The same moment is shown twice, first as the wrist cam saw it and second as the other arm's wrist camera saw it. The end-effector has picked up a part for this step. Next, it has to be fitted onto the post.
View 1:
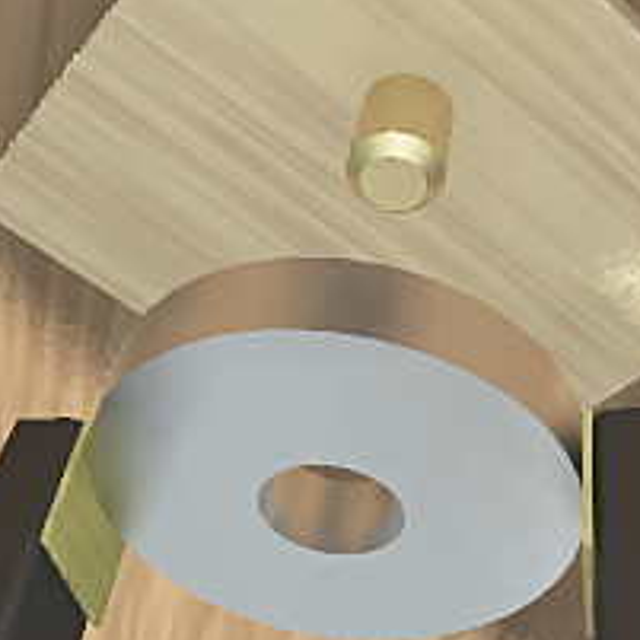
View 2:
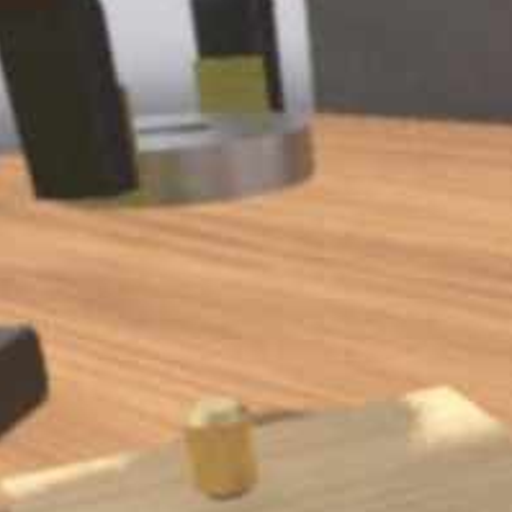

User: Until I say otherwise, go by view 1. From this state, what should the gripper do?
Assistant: It's lined up and straight, so slide it straight on.
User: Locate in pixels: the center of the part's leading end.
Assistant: (343, 438)
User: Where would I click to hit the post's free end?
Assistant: (393, 183)
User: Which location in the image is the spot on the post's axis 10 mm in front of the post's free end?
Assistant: (382, 236)
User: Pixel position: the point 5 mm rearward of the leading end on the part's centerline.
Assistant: (336, 480)
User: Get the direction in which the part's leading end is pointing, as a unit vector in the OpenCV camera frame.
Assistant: [0.04, -0.71, 0.70]
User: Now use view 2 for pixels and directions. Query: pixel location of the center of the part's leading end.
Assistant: (181, 182)
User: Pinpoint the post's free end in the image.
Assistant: (215, 404)
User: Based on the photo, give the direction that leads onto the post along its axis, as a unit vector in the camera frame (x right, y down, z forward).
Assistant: [0.05, 0.91, 0.41]
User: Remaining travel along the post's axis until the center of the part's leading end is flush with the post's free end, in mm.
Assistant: 40.1 mm
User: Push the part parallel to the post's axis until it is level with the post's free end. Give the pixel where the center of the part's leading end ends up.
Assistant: (213, 404)
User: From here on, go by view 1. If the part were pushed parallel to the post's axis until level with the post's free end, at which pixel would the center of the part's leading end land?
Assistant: (392, 180)
